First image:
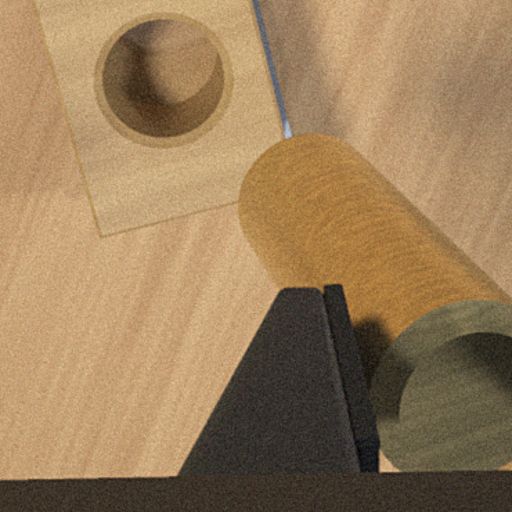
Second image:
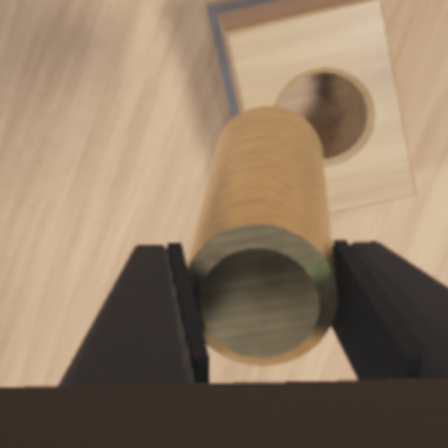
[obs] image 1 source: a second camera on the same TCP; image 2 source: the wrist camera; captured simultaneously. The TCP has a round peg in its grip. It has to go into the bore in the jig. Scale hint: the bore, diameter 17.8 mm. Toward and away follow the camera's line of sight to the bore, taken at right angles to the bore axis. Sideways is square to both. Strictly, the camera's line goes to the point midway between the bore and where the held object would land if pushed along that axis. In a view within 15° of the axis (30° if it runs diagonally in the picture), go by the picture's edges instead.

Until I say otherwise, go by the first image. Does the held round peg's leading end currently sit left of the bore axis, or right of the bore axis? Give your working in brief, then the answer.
Tip at [303, 197], bore at [163, 81]
Gap along the axis ≈ 40.8 mm
Pushed straight in, it lands at [271, 111]
Its miss has a component of 107.2 px right
Scale that way ≈ 6.84 px/mm
Offset = 107.2 / 6.84 = 15.7 mm
Final answer: Right
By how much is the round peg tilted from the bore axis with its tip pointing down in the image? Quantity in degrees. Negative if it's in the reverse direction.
0
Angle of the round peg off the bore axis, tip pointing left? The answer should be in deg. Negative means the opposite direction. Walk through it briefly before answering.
Tip at [303, 197]
50 mm back along its center line: [448, 373]
If it were straight, that would be at [372, 379]
The difference has a component of 77.2 px right
At about 11.53 px/mm, that's 77.2 / 11.53 = 6.7 mm
Its rear end leans asin(6.7 / 50) = 8° that way, so its tip points left
Final answer: 8
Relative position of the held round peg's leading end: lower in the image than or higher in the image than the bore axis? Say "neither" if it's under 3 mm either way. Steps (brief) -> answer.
Tip at [303, 197], bore at [163, 81]
Gap along the axis ≈ 40.8 mm
Pushed straight in, it lands at [271, 111]
Its miss has a component of 32.3 px down in the image
Scale that way ≈ 6.64 px/mm
Offset = 32.3 / 6.64 = 4.9 mm
Final answer: Lower
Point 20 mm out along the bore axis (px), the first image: [167, 116]
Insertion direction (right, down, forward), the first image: [-0.09, -0.24, 0.97]
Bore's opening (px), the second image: [323, 117]
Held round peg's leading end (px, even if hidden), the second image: [268, 154]
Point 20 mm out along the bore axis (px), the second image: [342, 146]
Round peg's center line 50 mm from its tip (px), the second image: [260, 281]
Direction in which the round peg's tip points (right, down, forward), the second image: [0.15, -0.24, 0.96]
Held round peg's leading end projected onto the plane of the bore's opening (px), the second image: [244, 93]
